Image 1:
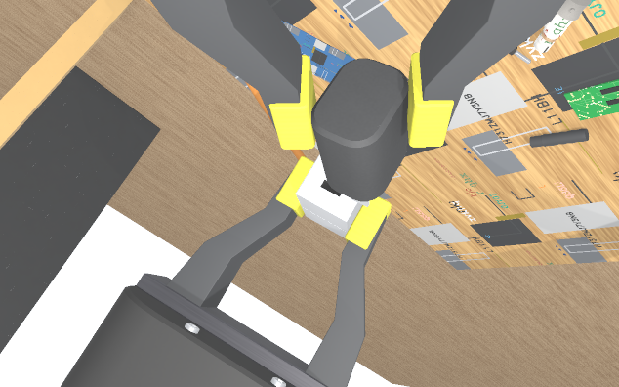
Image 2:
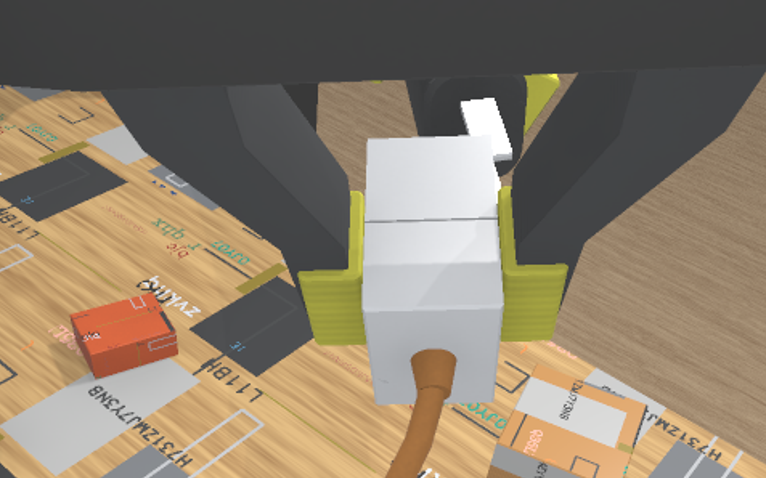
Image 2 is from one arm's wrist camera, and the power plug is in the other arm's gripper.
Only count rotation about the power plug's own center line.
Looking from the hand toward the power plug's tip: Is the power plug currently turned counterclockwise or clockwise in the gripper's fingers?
Clockwise
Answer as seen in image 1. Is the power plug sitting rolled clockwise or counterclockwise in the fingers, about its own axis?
Clockwise
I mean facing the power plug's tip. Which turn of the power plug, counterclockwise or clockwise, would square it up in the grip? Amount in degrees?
Clockwise, 30°
